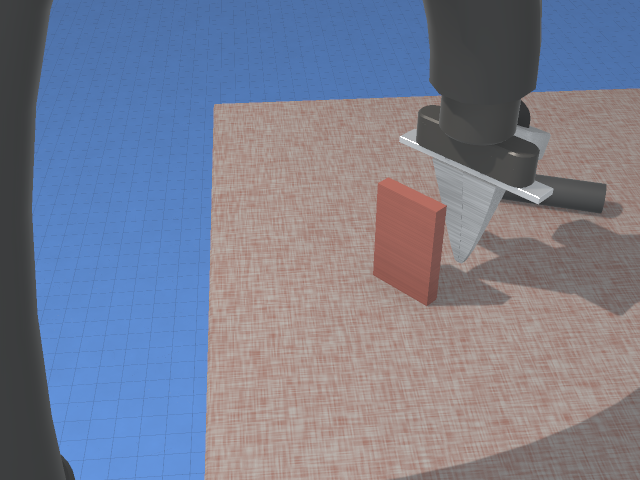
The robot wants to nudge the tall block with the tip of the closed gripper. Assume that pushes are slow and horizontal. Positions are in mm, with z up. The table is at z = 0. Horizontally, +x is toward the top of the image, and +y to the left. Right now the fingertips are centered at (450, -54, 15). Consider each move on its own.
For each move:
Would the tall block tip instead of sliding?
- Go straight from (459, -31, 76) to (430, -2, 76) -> Yes
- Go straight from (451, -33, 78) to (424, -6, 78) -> Yes
